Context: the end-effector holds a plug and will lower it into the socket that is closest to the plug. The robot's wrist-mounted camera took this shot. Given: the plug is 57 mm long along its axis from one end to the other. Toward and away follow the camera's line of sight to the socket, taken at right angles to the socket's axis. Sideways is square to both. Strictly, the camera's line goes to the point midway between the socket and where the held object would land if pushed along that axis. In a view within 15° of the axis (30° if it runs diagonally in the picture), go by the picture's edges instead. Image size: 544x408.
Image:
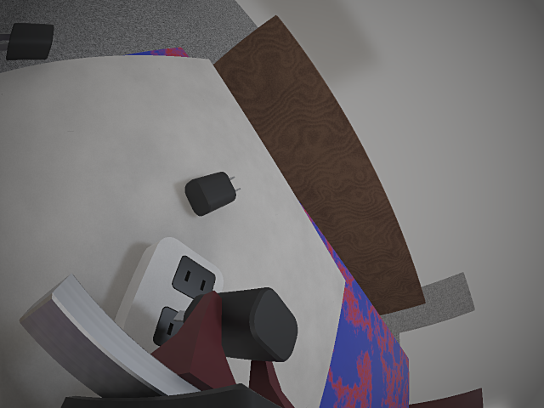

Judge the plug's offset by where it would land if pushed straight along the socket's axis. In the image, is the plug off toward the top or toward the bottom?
Top
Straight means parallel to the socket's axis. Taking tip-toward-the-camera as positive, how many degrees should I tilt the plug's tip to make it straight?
-4 degrees
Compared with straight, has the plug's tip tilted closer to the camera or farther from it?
Closer to the camera.
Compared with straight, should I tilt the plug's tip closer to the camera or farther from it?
Farther from the camera.
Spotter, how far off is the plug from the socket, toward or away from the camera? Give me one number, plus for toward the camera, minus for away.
+6.6 mm
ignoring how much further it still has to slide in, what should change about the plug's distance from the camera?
make it farther
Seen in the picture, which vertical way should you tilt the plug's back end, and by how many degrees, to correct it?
Up, 2°
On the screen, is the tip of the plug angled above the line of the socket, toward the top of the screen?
Yes
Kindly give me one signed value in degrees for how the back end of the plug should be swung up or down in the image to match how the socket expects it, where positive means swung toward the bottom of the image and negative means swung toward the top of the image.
-2°
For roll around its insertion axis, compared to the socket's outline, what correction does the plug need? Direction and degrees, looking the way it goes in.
Counterclockwise 18°
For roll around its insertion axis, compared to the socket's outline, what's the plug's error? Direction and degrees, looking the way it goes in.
Clockwise 18°
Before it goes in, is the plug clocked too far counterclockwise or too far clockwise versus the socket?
clockwise
